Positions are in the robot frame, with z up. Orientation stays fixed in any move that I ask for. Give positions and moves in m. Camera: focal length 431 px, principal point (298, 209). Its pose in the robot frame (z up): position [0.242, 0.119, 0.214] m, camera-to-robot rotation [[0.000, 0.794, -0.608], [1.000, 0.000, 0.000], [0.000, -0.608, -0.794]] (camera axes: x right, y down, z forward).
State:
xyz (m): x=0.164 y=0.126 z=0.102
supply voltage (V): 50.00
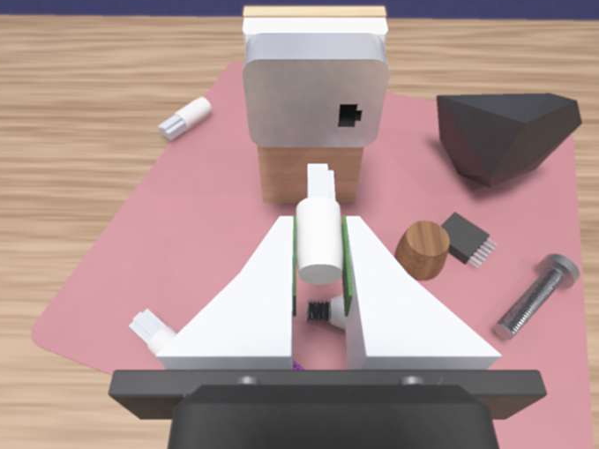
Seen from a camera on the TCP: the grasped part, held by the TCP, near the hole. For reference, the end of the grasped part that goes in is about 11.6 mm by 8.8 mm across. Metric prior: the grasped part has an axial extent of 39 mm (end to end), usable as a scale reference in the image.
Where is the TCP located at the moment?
x=0.164 y=0.126 z=0.102
